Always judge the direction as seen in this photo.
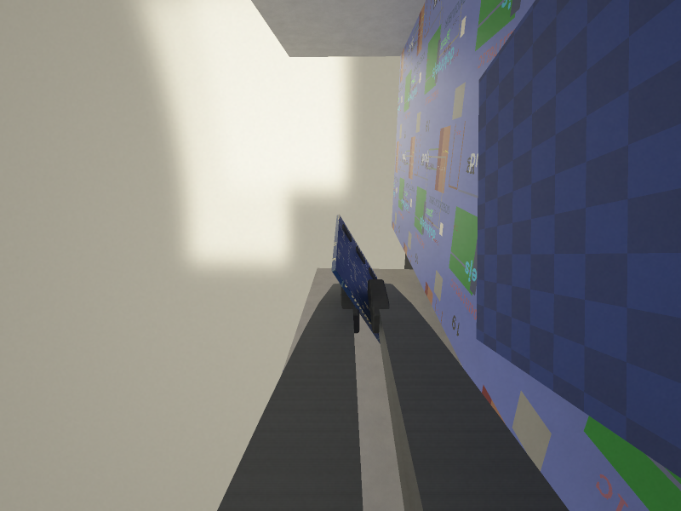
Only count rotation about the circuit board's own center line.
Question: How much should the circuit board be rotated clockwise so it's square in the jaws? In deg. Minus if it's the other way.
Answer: 30.1
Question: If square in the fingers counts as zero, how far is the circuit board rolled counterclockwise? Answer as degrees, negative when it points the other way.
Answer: 30.1
